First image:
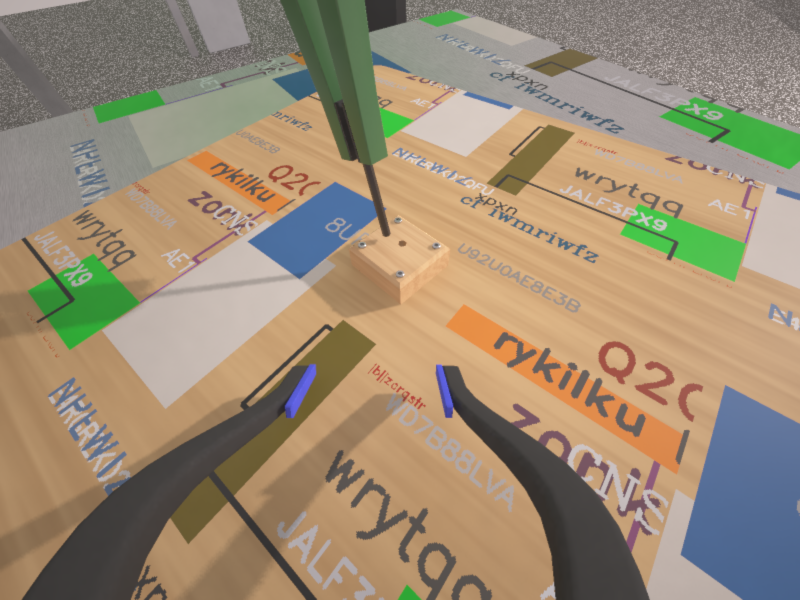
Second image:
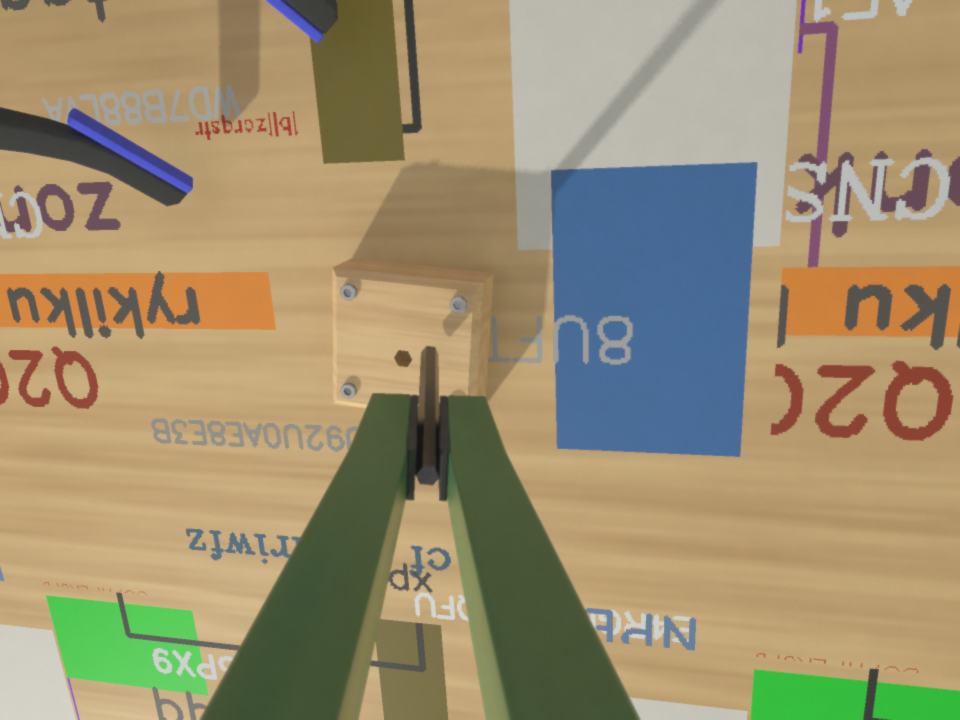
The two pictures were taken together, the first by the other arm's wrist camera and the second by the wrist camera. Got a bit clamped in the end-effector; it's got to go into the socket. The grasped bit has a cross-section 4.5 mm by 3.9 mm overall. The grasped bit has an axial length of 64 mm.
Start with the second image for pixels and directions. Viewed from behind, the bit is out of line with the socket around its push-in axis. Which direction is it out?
Clockwise
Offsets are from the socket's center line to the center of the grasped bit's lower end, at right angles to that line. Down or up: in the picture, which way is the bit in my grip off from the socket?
up
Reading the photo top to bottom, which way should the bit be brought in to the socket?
Toward the bottom
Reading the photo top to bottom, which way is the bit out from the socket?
Toward the top
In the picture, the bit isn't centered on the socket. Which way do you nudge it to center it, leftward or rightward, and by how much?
Leftward, 8.3 mm
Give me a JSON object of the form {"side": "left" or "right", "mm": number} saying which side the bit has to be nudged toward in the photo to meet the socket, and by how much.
{"side": "left", "mm": 8.3}
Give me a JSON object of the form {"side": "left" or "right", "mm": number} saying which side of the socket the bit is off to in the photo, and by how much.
{"side": "right", "mm": 8.3}
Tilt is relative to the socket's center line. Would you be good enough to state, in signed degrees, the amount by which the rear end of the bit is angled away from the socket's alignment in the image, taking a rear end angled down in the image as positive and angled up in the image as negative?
+2°
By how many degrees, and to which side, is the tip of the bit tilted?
16° to the left
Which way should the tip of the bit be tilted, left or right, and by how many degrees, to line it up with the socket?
Right, 16 degrees
